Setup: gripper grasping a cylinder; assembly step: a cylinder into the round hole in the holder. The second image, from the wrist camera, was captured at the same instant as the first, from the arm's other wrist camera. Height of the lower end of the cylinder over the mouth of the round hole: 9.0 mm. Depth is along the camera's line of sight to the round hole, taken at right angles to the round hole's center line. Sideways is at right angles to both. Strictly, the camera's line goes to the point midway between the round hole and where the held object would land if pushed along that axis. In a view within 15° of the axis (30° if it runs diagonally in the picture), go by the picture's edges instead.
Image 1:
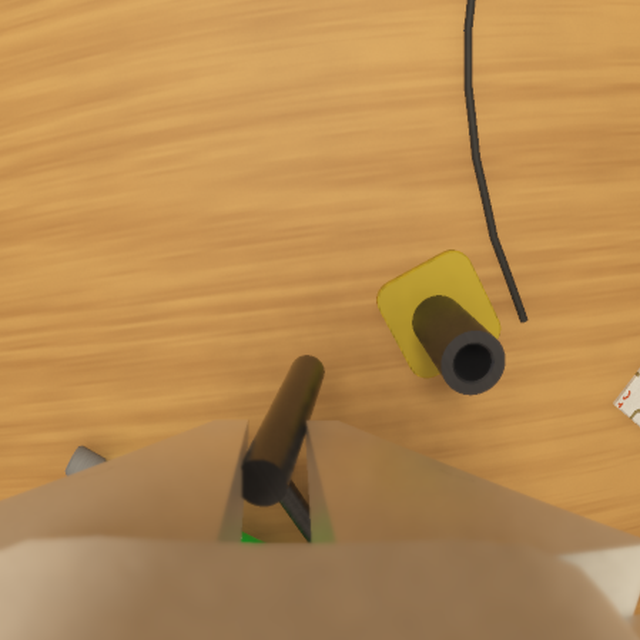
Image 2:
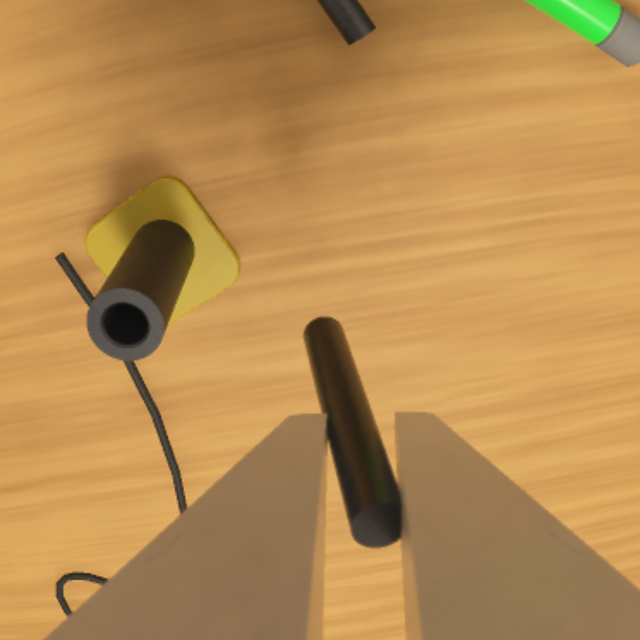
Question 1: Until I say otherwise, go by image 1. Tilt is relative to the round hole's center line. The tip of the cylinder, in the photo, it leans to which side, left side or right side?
right
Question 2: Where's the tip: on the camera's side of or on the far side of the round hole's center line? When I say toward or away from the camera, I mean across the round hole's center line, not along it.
camera's side
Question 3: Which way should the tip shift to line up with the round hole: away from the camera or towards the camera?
away
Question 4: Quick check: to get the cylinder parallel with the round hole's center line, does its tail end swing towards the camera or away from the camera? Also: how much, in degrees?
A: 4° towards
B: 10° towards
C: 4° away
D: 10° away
C
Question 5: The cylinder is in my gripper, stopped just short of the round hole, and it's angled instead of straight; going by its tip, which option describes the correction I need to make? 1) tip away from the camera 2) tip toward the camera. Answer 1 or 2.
2
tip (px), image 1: (307, 371)
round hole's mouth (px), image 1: (473, 363)
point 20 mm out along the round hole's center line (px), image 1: (494, 388)
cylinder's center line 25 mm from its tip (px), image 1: (292, 406)
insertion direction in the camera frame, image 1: [0.02, -0.24, 0.97]
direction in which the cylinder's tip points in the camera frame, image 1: [0.15, -0.23, 0.96]
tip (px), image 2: (323, 334)
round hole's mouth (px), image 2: (124, 325)
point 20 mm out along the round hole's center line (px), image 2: (103, 369)
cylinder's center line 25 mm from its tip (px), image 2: (342, 397)
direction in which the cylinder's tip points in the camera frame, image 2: [-0.16, -0.49, 0.86]
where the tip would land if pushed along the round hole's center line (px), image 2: (323, 316)
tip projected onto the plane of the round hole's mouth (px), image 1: (307, 361)
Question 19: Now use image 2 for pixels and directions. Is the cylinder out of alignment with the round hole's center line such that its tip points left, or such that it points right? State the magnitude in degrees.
7° left
